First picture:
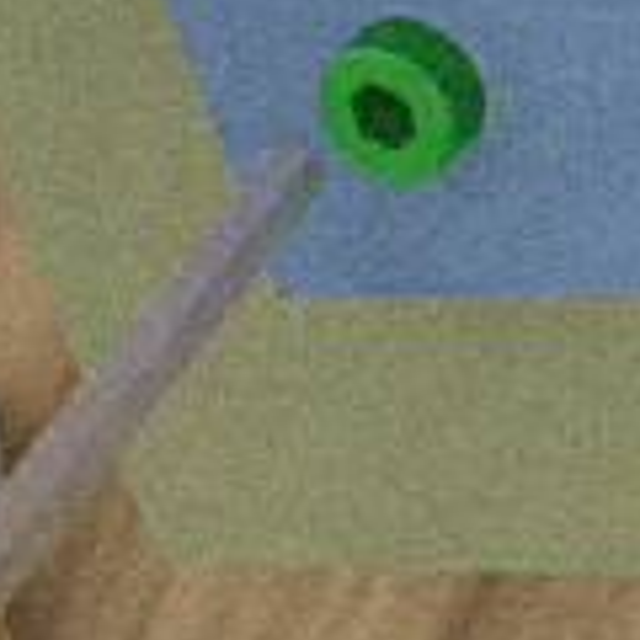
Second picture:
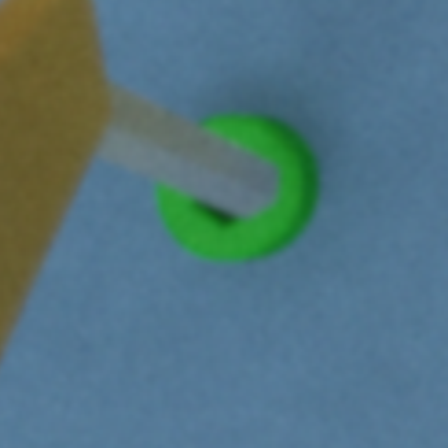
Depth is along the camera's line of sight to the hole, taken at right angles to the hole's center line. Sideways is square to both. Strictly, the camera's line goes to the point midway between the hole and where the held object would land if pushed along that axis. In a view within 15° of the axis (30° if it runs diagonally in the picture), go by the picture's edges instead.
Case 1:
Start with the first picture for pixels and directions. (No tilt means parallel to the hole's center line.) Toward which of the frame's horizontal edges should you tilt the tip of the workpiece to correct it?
Toward the bottom edge

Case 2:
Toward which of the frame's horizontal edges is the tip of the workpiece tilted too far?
Toward the top edge

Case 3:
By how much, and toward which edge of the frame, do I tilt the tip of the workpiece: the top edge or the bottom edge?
7° toward the bottom edge

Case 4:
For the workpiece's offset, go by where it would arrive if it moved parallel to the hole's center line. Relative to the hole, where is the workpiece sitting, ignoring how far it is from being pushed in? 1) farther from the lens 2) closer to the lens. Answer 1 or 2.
1
